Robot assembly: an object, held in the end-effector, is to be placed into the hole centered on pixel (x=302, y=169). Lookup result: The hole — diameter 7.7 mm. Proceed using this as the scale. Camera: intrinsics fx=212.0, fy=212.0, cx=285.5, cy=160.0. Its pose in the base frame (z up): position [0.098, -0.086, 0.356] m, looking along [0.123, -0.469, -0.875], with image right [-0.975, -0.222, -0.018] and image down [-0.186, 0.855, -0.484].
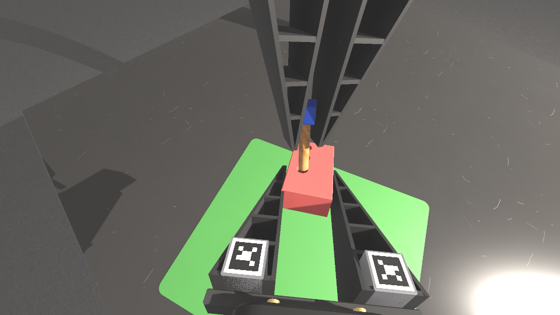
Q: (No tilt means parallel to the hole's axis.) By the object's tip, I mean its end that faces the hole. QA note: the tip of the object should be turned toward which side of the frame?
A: Left
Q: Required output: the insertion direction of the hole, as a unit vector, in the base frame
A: [0.00, 0.39, -0.92]
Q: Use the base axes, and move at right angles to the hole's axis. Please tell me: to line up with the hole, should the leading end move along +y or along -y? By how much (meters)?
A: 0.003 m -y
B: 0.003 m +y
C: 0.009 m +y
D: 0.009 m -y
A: D
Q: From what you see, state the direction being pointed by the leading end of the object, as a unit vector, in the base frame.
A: [-0.09, 0.40, -0.91]
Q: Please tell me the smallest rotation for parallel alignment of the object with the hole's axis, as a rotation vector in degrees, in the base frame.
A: [-1, -5, -2]
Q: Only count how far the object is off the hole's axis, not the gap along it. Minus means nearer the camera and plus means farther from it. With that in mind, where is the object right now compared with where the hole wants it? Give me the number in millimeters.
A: -10 mm
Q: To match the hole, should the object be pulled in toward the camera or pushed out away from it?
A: Pushed out
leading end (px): (303, 167)
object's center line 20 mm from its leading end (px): (304, 140)
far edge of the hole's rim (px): (302, 165)
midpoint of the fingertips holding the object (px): (303, 142)
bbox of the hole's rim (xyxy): [296, 165, 307, 172]
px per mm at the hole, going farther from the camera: 0.9
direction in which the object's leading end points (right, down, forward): [0.02, 0.80, 0.60]
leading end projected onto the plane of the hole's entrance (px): (301, 178)
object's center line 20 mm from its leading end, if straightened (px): (307, 141)
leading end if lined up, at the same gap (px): (303, 158)
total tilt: 5°
